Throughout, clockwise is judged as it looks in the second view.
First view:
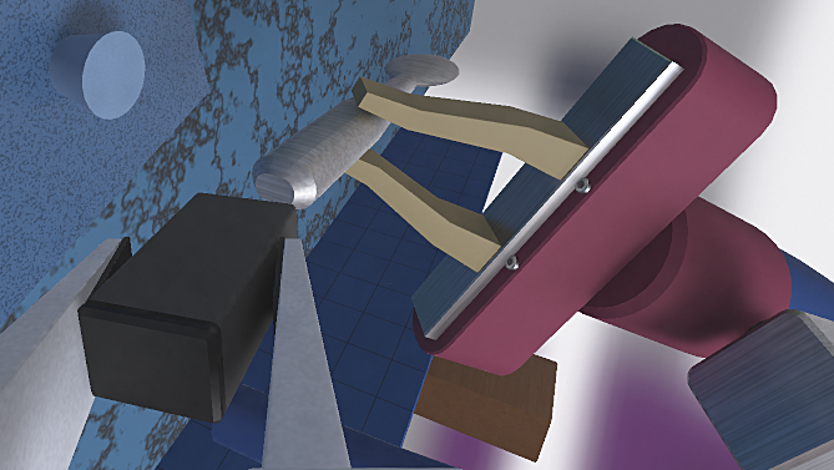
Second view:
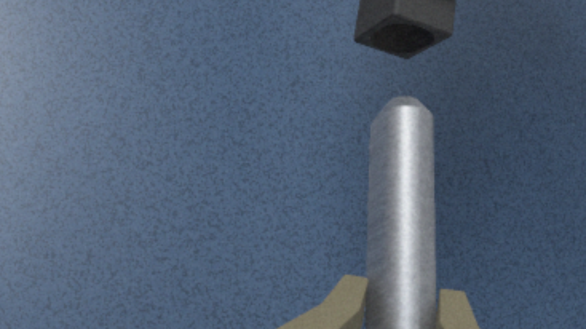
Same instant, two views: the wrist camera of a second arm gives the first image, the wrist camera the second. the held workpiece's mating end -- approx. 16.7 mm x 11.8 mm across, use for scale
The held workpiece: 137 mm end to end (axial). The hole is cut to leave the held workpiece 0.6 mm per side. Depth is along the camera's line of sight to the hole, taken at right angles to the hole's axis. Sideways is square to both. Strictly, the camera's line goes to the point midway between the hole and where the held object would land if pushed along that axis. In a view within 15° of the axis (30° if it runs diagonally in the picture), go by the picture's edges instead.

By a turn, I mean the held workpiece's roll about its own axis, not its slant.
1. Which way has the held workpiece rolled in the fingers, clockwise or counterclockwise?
clockwise

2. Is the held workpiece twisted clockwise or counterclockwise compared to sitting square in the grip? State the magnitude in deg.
clockwise, 24°

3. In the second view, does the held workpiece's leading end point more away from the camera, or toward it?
away
